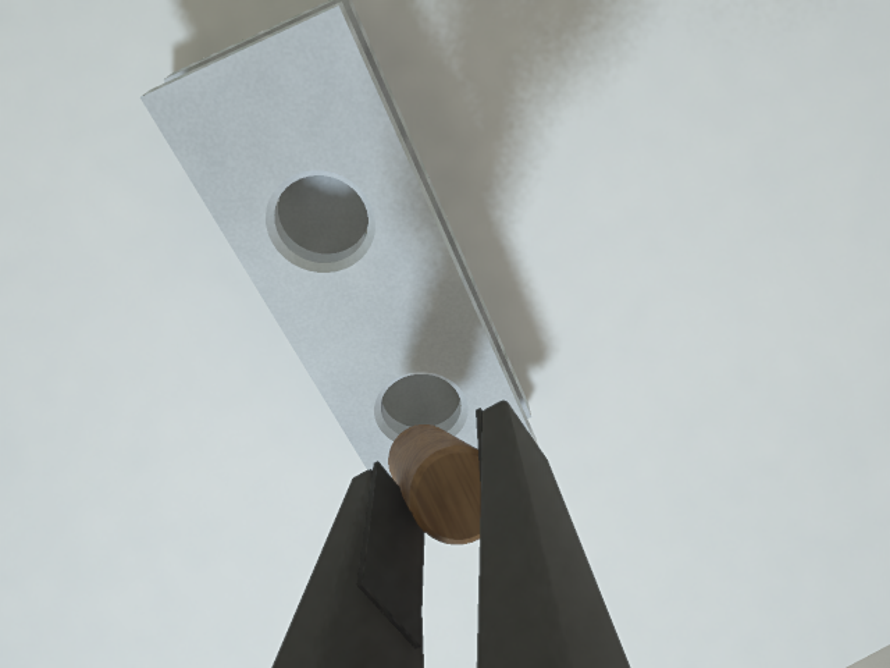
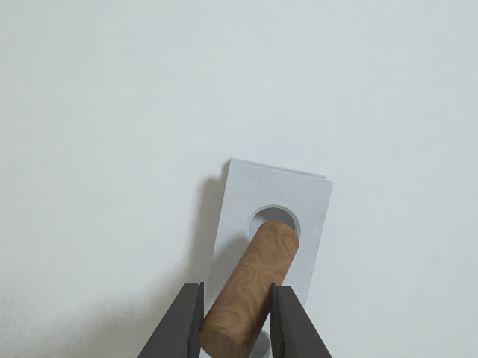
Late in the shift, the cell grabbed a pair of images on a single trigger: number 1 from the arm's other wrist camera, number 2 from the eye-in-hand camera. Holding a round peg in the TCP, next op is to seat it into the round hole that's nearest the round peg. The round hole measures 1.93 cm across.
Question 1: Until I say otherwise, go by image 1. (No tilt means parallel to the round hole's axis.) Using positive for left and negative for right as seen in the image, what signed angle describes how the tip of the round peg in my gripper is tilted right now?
7°

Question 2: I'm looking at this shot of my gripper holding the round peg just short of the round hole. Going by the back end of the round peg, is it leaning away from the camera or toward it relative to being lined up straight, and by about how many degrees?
Toward the camera, 33°

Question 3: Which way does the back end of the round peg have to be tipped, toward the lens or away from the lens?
Away from the lens

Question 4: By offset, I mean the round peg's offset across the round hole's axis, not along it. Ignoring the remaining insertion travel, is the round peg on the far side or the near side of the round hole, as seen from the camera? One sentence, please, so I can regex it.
It is on the far side.

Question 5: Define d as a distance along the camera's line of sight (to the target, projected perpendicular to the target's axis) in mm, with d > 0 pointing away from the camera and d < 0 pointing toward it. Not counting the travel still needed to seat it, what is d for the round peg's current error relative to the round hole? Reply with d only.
2.5
